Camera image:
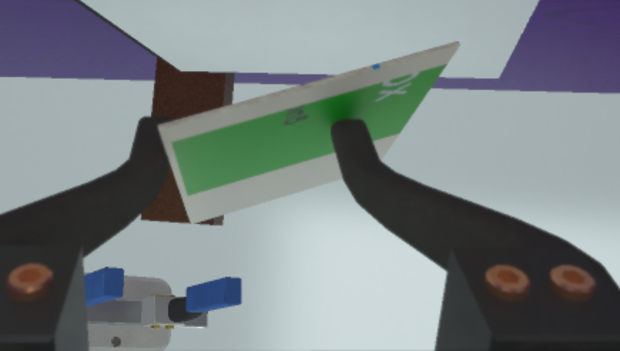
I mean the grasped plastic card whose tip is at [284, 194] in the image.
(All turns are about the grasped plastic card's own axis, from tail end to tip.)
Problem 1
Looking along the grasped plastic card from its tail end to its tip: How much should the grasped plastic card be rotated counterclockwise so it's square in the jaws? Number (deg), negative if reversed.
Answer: -17
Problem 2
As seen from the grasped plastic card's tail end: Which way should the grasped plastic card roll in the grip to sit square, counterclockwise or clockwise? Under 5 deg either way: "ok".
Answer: Clockwise
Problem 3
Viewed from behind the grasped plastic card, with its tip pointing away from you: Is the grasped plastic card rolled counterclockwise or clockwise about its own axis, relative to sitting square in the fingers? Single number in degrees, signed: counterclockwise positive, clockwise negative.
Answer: 17
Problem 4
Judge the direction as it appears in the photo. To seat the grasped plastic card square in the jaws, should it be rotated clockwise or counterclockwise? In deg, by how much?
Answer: Clockwise, 17 deg
